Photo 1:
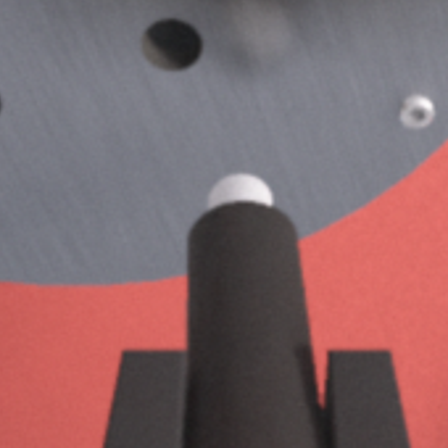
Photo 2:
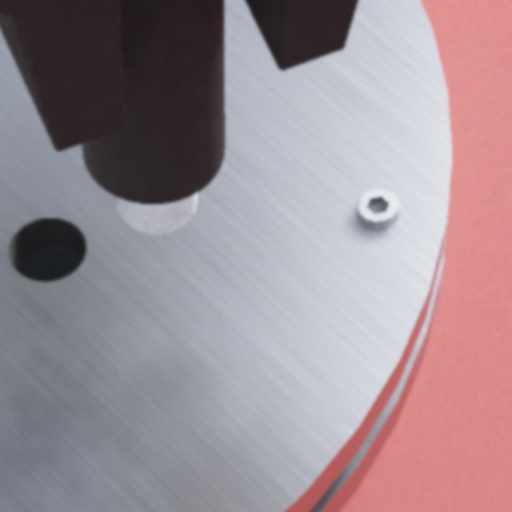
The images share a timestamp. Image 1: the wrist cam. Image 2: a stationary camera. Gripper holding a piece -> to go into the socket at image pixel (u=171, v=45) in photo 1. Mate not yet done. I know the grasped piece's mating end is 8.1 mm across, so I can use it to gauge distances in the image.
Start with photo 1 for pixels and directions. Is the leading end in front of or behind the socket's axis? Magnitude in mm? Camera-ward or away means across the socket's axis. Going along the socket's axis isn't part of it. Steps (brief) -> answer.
Photo 1: leading end at [239, 197], socket at [171, 45]
Photo 2: leading end at [156, 203], socket at [47, 249]
Let g be the gap along the axis, d the offset away from photo 1's camera, and s the offset to the right in photo 1
s ≈ 10.8 mm
In photo 1 it looks 18.5 mm out along the axis: 0.52 g + 0.85 d - 0.06 s = 18.5
In photo 2 it looks 2.2 mm out along the axis: 0.58 g - 0.81 d + 0.07 s = 2.2
Solving: g = 18.3 mm, d = 11.3 mm
Final answer: Behind, 11.3 mm
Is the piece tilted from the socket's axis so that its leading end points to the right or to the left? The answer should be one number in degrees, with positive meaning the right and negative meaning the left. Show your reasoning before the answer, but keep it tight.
Leading end at [239, 197]
30 mm back along its center line: [251, 381]
If it were straight, that would be at [235, 382]
The difference has a component of 16.1 px to the right
At about 9.47 px/mm, that's 16.1 / 9.47 = 1.7 mm
Its tail end leans asin(1.7 / 30) = 3° that way, so its leading end points to the left
Final answer: -3
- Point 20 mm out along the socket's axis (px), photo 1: [159, 129]
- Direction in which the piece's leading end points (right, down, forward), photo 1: [-0.06, -0.52, 0.85]
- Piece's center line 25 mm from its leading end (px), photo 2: [147, 33]
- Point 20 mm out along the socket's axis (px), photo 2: [20, 137]
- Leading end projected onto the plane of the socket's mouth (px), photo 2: [171, 302]
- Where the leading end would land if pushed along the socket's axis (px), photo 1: [241, 116]
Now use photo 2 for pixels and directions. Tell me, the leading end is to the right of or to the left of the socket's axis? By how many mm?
Right, 12.1 mm
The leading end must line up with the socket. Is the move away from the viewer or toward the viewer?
Away
